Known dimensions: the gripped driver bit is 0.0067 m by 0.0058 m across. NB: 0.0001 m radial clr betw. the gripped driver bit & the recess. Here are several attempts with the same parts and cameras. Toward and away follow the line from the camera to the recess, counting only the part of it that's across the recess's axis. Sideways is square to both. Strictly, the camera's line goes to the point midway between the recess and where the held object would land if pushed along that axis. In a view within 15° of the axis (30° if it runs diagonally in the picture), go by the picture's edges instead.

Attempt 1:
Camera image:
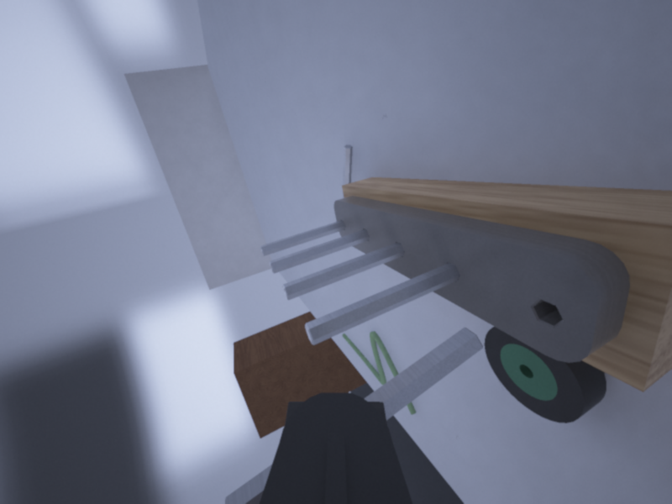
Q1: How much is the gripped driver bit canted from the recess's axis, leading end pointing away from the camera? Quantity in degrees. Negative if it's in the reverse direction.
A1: -8
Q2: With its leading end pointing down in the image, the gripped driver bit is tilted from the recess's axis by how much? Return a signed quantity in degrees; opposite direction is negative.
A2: -6
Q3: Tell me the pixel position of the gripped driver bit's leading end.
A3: (472,338)
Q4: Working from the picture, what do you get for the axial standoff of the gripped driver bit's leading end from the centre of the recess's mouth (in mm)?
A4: 20.3

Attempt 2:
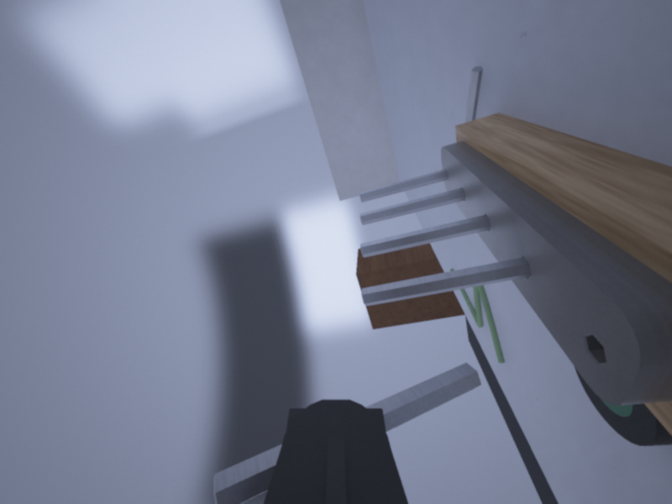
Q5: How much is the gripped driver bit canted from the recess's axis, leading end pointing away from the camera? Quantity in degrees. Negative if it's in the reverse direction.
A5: 30
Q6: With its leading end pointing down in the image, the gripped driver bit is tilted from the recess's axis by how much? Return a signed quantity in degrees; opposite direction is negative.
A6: -13
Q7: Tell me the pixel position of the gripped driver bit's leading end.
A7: (471,374)
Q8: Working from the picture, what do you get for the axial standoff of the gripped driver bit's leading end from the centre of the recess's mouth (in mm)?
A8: 26.9

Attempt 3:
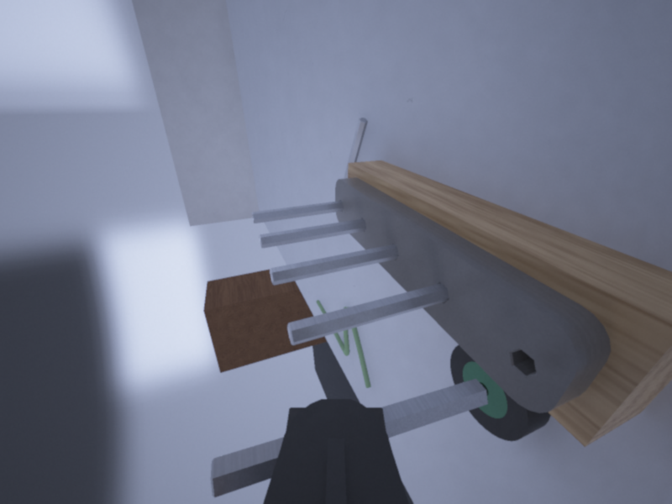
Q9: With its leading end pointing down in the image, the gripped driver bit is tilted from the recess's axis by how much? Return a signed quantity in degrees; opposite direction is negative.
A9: 4
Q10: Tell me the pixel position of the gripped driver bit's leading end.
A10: (478,391)
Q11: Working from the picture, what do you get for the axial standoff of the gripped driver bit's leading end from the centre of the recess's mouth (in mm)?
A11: 13.1

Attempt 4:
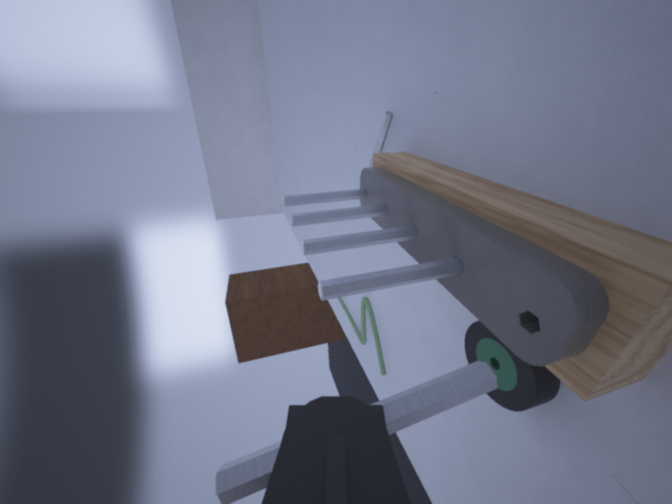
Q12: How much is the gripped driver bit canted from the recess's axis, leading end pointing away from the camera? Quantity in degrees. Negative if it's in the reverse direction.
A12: -8
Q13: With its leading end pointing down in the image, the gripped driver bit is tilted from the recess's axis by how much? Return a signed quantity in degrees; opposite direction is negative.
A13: -5
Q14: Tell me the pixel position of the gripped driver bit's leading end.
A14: (488,373)
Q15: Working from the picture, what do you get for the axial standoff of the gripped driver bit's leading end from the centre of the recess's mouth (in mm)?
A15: 23.6

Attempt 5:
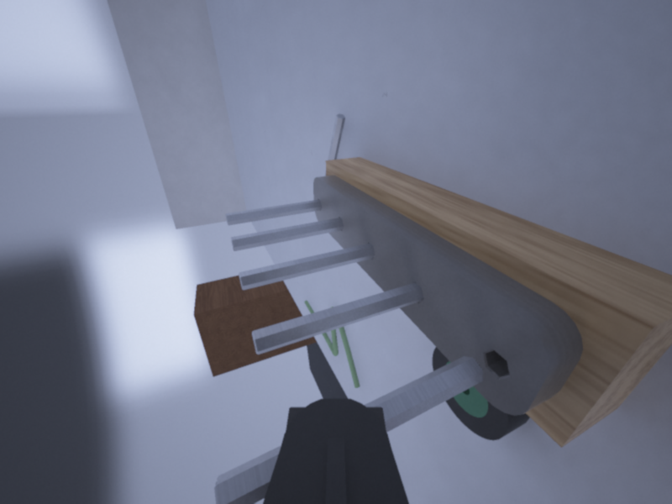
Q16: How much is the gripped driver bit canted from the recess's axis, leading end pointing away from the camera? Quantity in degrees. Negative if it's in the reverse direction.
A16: -3
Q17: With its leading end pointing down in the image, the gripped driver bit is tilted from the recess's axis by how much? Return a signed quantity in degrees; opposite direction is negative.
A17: -1
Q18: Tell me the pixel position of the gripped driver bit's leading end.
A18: (474,367)
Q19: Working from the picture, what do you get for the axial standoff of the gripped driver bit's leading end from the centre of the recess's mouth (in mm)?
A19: 4.0

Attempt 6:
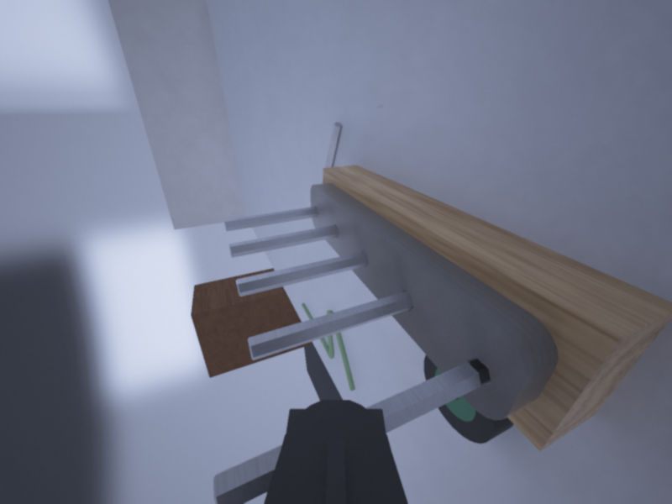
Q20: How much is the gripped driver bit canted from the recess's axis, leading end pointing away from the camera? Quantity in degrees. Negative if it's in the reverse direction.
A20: 0
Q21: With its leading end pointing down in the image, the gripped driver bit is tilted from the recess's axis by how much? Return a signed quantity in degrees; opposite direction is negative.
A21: 0
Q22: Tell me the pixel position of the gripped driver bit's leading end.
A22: (471,374)
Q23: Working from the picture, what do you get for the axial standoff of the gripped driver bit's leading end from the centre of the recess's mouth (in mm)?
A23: 2.5

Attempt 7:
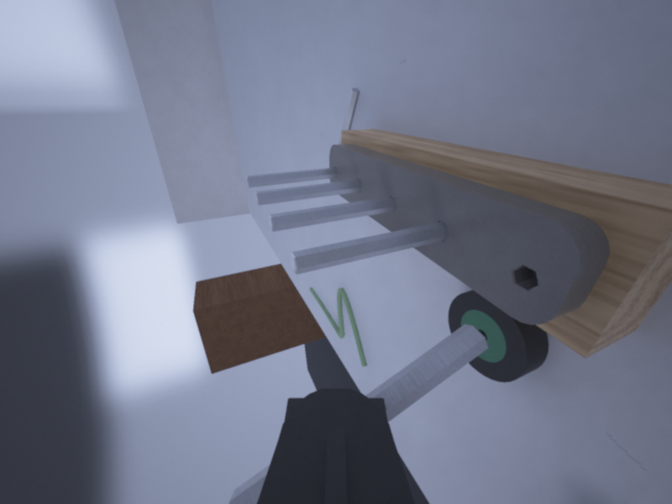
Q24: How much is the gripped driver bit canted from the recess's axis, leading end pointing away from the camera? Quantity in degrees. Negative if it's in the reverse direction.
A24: -19
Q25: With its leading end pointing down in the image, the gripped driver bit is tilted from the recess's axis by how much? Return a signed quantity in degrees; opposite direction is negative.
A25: -14
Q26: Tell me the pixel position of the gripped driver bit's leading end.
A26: (477,334)
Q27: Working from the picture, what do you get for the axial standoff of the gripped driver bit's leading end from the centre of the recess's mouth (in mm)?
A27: 21.7

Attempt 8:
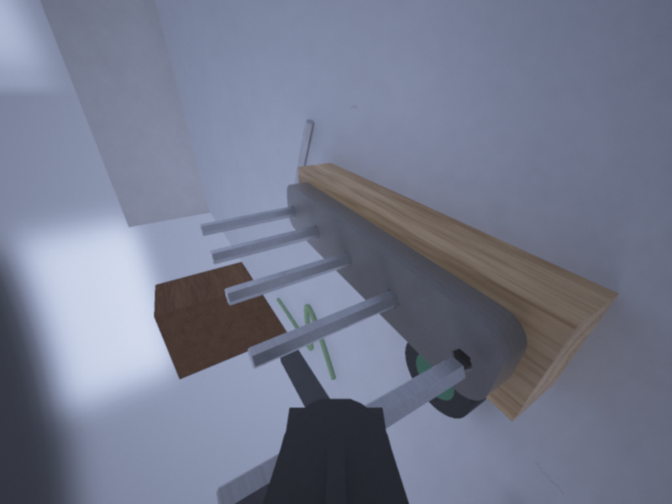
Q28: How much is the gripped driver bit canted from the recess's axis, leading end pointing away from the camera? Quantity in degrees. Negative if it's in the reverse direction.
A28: 4
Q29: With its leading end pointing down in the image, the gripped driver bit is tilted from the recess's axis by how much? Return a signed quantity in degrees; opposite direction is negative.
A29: 2
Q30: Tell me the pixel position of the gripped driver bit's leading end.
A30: (456,368)
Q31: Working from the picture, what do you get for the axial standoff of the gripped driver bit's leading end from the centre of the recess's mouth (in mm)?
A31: 5.7
